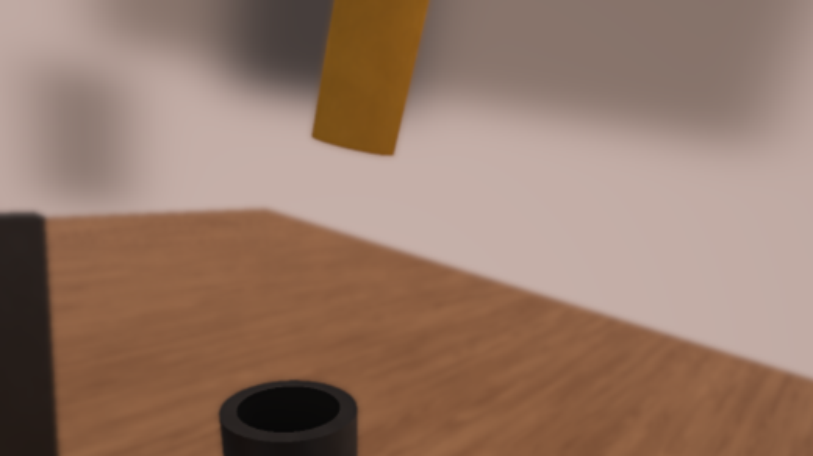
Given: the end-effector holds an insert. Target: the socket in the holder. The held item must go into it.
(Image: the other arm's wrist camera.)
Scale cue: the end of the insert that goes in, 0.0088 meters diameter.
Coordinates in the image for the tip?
(352, 145)
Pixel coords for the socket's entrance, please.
(288, 407)
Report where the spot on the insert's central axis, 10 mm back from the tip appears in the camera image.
(374, 36)
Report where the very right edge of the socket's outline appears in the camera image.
(340, 406)
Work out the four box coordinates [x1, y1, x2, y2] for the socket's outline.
[236, 386, 339, 432]
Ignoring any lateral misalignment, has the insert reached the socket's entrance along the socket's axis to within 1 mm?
No
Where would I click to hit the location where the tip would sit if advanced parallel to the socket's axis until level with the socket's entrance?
(352, 383)
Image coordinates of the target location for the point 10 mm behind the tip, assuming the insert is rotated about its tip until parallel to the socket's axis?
(352, 34)
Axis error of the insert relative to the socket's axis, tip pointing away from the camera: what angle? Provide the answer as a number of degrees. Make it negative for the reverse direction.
2.8
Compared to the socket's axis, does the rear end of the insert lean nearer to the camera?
Yes
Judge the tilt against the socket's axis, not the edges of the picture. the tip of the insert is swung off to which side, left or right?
left
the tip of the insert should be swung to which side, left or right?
right
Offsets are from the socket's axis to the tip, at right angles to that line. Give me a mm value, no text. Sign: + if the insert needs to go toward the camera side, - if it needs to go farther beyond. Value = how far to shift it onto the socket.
6.3
